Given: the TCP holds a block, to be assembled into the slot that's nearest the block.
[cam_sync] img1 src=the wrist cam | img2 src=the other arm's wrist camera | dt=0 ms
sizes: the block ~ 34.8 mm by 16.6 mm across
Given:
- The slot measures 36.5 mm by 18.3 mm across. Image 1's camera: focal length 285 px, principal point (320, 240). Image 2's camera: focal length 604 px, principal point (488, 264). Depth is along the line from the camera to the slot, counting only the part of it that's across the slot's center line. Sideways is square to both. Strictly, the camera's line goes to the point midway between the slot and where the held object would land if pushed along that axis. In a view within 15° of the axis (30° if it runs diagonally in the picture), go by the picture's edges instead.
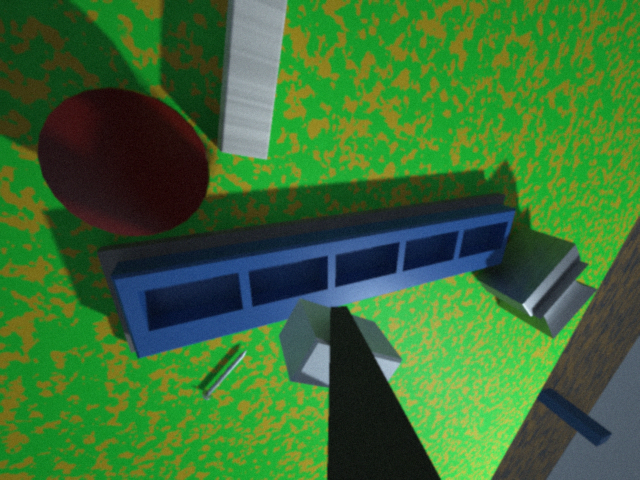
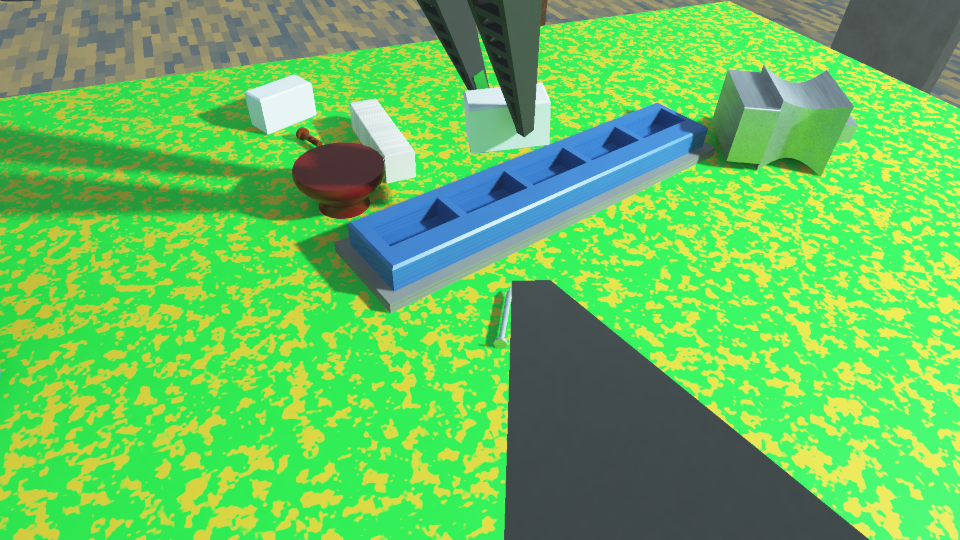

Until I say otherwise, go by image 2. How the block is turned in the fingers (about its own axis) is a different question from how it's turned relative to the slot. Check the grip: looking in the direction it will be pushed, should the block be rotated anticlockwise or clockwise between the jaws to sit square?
It should be rotated anticlockwise between the jaws.
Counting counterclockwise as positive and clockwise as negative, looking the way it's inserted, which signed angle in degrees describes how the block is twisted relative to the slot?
-30°
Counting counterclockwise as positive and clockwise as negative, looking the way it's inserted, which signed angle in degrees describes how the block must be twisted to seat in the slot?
30°
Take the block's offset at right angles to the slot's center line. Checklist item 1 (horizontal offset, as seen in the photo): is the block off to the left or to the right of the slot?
Right
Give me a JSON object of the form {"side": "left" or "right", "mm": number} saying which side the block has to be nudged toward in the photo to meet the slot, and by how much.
{"side": "left", "mm": 8}
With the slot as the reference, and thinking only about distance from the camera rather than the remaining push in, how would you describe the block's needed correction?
Further from the camera
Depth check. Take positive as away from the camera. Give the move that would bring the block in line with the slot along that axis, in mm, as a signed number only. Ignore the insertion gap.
+1
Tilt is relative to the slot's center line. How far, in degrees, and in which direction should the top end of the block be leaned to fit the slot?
4° to the right
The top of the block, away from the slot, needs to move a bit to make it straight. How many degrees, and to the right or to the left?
4° to the right
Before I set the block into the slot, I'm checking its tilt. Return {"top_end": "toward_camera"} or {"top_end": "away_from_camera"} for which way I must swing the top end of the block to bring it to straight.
{"top_end": "away_from_camera"}
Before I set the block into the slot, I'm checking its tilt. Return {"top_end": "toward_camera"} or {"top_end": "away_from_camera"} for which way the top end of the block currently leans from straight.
{"top_end": "toward_camera"}
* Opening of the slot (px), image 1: (291, 280)
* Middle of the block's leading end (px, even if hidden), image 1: (328, 326)
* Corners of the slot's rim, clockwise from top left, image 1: (248, 270), (327, 255), (327, 289), (252, 307)
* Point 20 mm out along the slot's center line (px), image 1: (306, 304)
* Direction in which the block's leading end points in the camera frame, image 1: [-0.29, -0.37, 0.88]
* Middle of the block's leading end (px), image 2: (507, 140)
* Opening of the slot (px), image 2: (486, 191)
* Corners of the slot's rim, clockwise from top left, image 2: (444, 194), (503, 170), (527, 187), (467, 213)
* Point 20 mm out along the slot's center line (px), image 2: (488, 154)
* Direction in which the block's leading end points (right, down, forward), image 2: [0.04, 0.71, 0.71]
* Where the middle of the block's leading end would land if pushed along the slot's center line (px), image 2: (503, 193)
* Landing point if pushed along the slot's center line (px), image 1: (303, 289)
